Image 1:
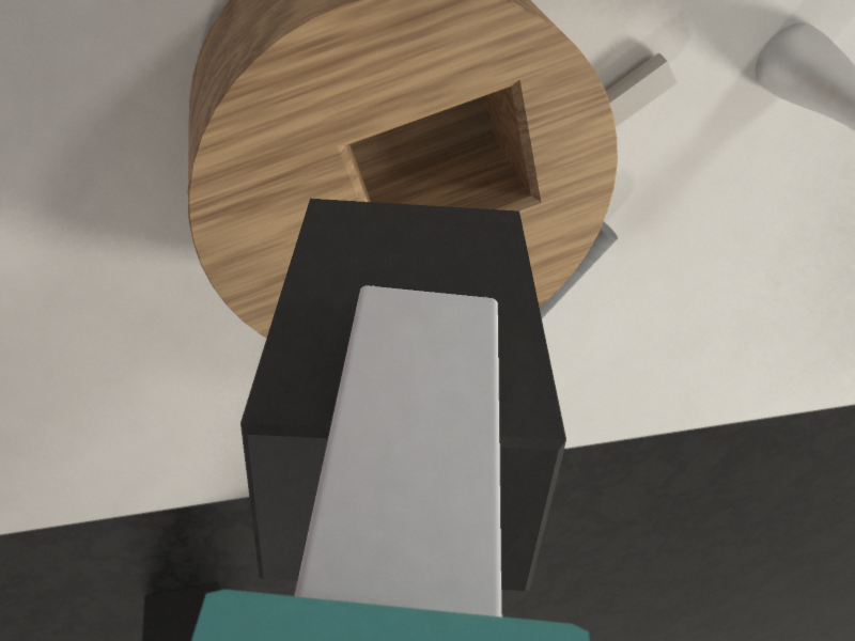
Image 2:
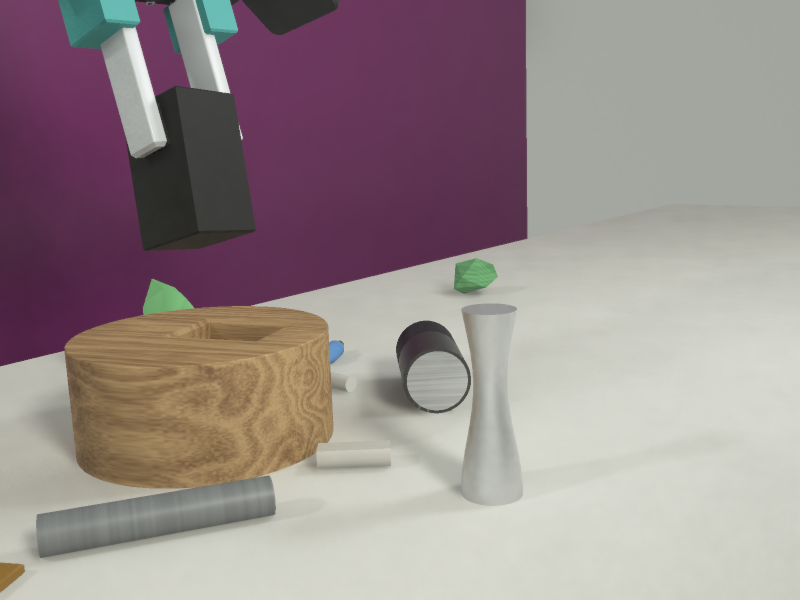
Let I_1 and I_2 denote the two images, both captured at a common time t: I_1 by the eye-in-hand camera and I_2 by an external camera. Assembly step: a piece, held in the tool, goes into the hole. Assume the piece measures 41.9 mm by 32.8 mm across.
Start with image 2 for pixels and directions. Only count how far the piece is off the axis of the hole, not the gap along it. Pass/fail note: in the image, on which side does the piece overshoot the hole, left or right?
Left

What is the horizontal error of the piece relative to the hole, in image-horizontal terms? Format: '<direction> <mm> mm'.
left 10.9 mm

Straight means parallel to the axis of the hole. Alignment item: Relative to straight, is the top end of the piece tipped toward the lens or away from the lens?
The top end is tipped 14° away from the lens.

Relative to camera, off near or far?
Far

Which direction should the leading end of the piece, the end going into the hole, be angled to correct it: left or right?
left

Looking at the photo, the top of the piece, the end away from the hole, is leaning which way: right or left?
left

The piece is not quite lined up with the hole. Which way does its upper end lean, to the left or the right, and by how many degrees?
To the left, 5°
